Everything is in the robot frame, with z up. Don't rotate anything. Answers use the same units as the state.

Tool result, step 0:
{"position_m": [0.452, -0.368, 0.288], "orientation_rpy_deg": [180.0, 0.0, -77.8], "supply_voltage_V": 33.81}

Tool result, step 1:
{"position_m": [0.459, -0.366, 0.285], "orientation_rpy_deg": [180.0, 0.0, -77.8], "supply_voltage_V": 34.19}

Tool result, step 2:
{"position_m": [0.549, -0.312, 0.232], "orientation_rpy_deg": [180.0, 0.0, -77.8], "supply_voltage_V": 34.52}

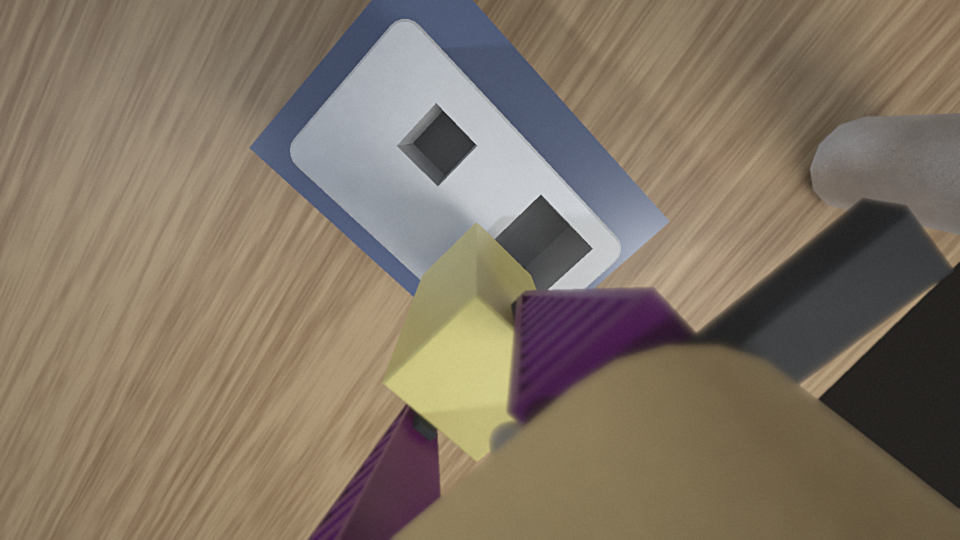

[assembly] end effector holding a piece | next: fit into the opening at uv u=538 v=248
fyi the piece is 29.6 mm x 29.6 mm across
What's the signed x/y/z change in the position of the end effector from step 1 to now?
[0.090, 0.054, -0.053]
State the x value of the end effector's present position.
0.549
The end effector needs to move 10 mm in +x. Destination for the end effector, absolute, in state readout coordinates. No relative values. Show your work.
Now at [0.549, -0.312, 0.232]
Move by [0.010, 0.000, 0.000]
x: 0.549 + 0.010 = 0.559
y: -0.312 + 0.000 = -0.312
z: 0.232 + 0.000 = 0.232
Final answer: [0.559, -0.312, 0.232]
